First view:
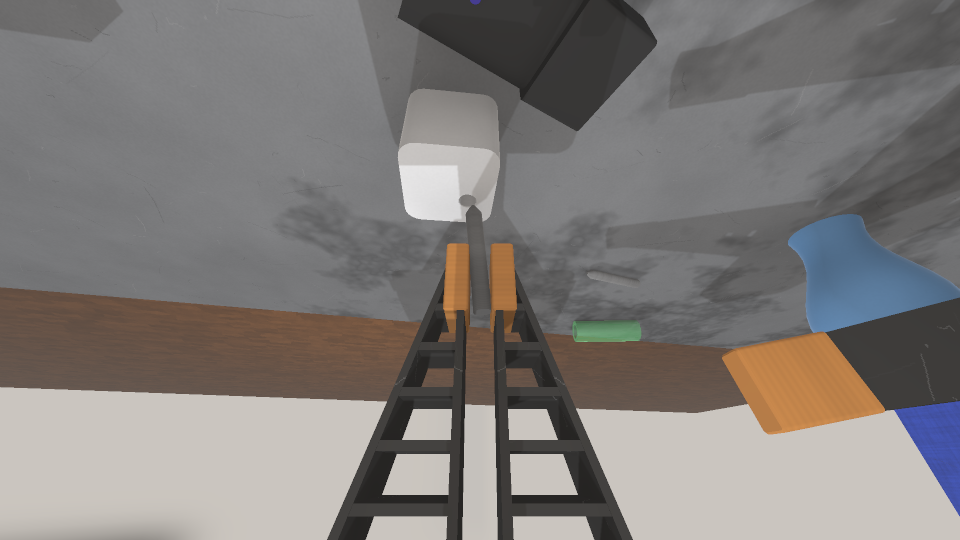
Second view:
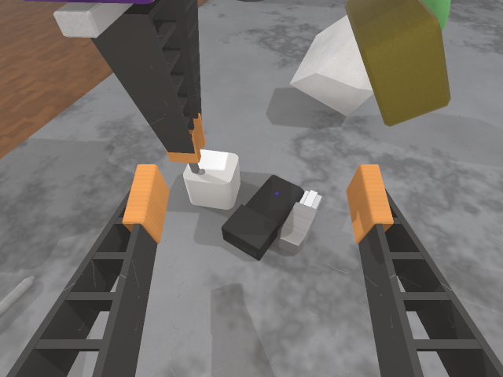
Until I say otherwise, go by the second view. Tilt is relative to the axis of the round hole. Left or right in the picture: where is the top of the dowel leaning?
Left
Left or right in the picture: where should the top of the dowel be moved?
Right
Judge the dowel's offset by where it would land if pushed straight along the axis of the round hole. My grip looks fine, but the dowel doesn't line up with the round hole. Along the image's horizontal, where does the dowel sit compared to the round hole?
To the left of it.
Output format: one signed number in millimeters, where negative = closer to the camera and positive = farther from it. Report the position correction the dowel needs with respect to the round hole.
1
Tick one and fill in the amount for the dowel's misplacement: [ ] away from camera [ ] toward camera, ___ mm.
Toward camera, 1 mm
